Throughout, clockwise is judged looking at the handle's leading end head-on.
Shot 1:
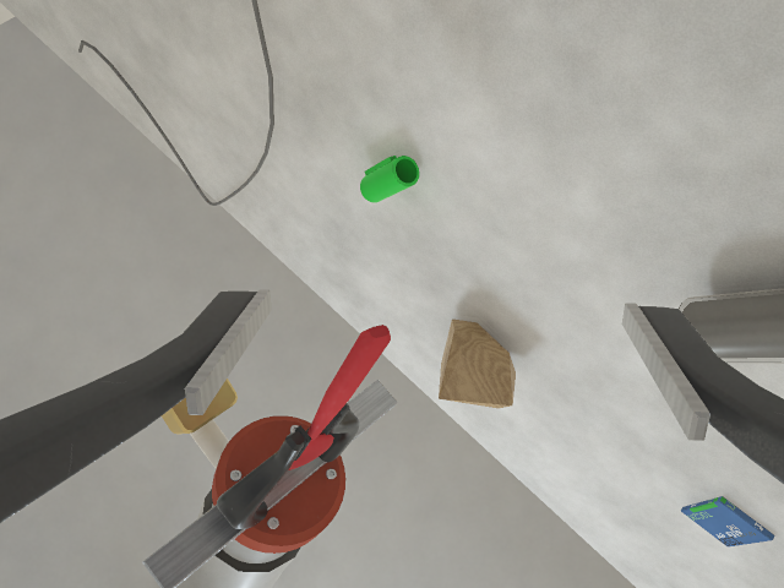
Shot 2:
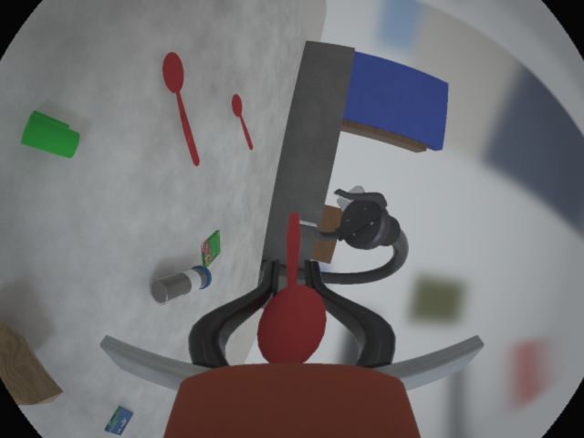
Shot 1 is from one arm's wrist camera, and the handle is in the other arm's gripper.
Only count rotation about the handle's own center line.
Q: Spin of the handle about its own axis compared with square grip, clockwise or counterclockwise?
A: clockwise

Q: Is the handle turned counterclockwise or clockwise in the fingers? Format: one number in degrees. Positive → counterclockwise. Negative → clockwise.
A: -20.8
